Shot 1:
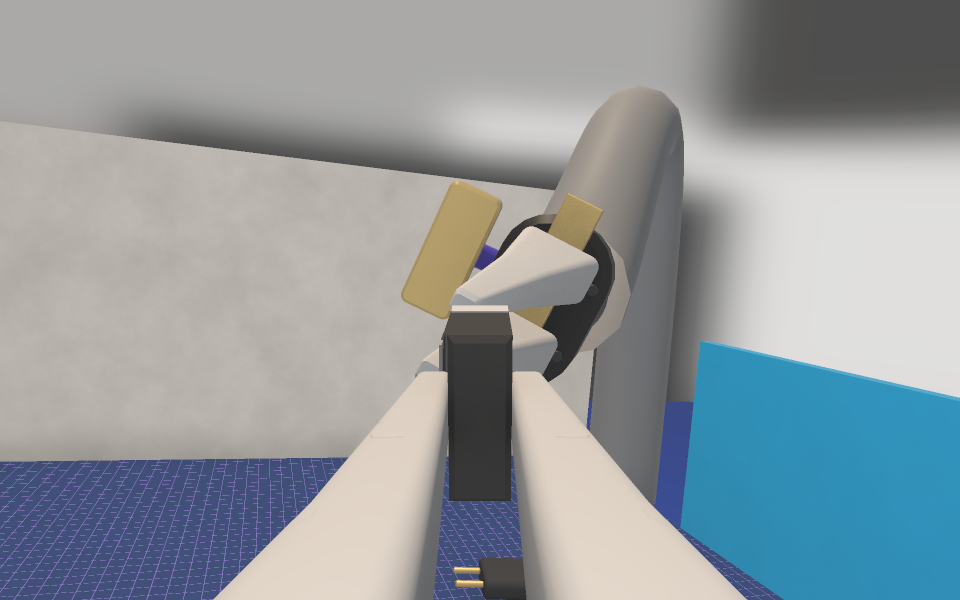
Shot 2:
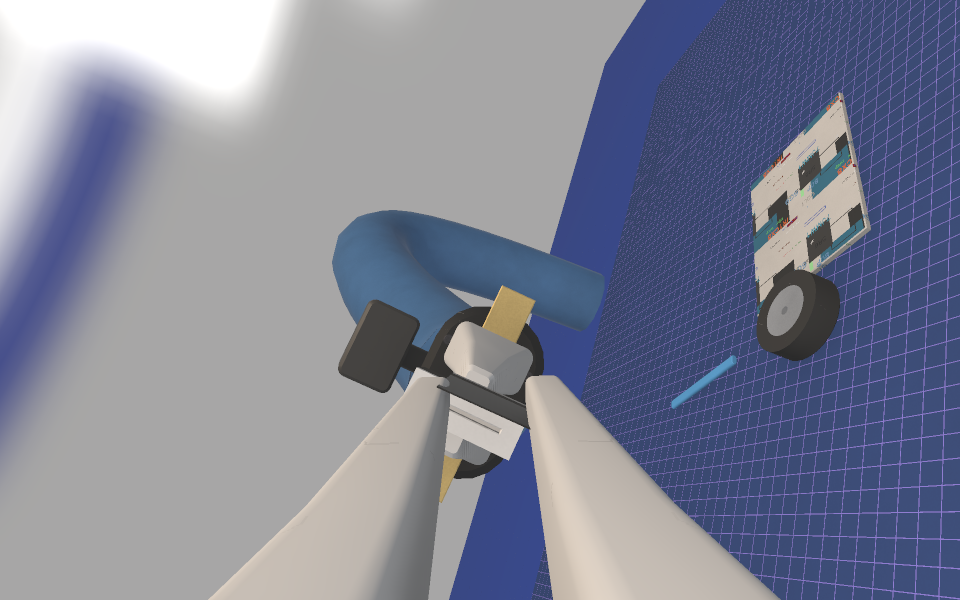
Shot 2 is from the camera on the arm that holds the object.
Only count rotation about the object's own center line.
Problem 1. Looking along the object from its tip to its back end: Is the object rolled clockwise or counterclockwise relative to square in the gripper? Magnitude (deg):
Counterclockwise, 25 deg

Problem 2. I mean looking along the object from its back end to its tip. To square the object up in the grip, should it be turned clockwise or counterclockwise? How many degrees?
Counterclockwise, 25 deg

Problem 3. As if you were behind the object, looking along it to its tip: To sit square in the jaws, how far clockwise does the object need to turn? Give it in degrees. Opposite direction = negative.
-25

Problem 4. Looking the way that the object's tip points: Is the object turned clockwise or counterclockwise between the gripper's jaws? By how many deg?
Clockwise, 25 deg
